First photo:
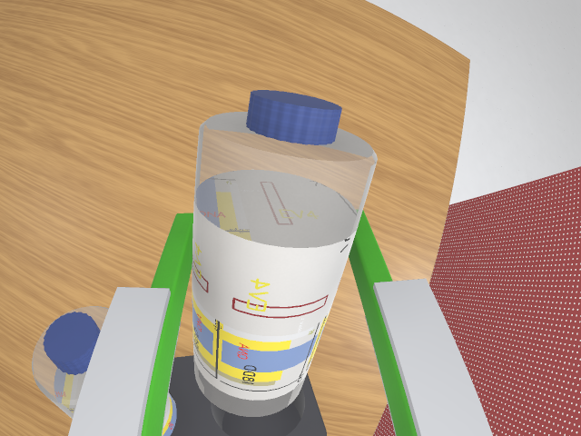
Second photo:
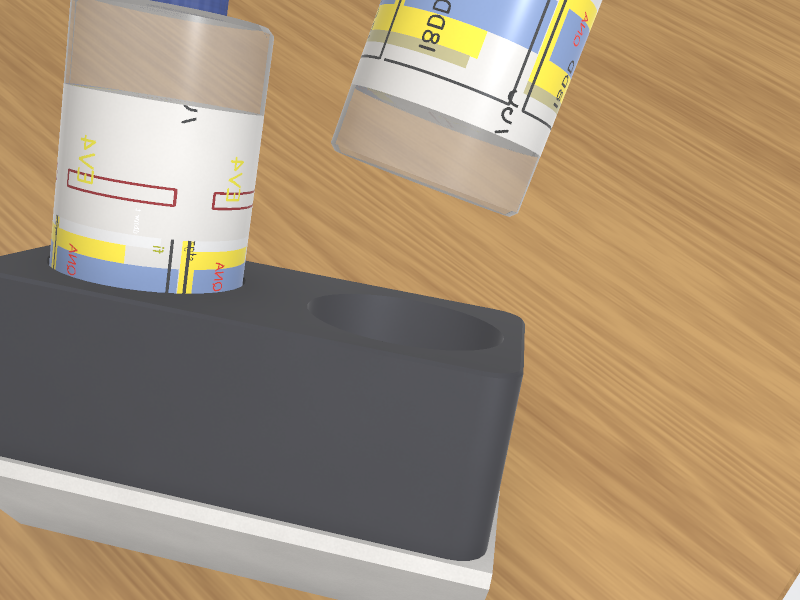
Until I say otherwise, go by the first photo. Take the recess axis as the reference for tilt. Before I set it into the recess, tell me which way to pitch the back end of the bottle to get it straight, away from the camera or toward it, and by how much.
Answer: Toward the camera by 5°

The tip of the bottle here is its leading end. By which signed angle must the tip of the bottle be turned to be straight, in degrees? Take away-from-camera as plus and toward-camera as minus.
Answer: +5°

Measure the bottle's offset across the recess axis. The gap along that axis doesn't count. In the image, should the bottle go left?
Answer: No

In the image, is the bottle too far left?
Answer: Yes

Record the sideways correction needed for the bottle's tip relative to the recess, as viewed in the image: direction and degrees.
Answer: Right, 10°
